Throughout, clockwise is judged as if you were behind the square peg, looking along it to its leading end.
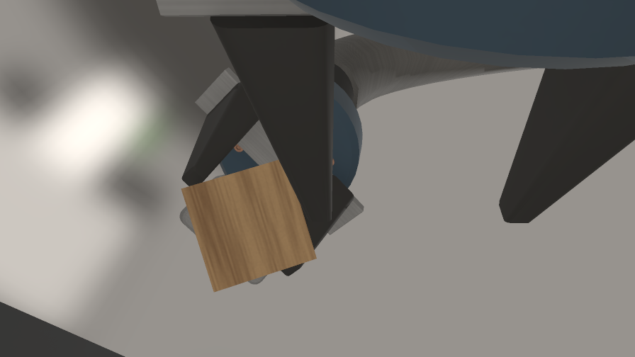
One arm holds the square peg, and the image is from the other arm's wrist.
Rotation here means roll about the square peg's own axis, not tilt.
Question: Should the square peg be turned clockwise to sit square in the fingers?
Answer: yes
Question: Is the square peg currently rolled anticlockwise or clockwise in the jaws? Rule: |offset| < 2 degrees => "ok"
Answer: anticlockwise
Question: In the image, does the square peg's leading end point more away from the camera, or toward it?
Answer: toward
